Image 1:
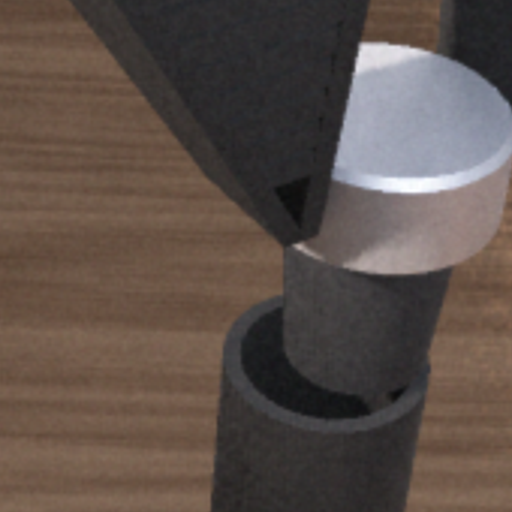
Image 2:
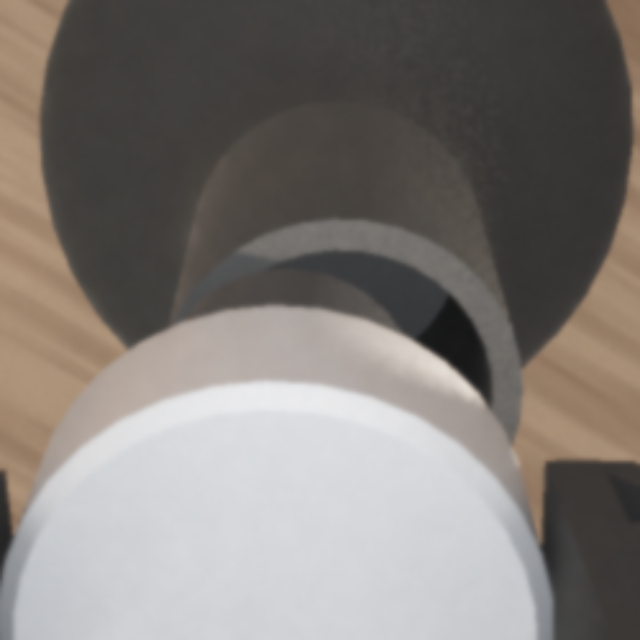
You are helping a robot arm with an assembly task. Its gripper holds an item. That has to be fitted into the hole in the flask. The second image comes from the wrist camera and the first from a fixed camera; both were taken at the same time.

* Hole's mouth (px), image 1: (326, 357)
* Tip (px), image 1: (355, 344)
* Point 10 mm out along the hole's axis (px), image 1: (334, 297)
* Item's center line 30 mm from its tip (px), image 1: (383, 150)
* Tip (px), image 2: (288, 393)
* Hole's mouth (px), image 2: (339, 398)
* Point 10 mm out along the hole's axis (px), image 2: (341, 455)
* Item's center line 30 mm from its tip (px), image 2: (277, 597)
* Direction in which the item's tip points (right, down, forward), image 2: [0.02, -0.48, 0.88]
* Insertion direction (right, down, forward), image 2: [0.02, -0.48, 0.88]
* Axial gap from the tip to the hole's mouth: 1.2 mm
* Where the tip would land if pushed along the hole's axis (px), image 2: (288, 387)
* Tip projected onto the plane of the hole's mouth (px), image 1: (354, 352)

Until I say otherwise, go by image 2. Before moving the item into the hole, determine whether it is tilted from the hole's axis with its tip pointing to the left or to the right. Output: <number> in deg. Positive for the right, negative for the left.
0

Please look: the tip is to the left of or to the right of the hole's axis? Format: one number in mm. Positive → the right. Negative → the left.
-3.7

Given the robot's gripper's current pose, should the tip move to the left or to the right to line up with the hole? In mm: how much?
Right, 3.7 mm

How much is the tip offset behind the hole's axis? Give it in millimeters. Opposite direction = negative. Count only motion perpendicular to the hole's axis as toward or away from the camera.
-0.8

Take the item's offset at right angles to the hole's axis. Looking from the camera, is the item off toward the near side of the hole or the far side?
Near side

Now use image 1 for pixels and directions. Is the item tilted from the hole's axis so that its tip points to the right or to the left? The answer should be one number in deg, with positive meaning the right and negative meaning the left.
0
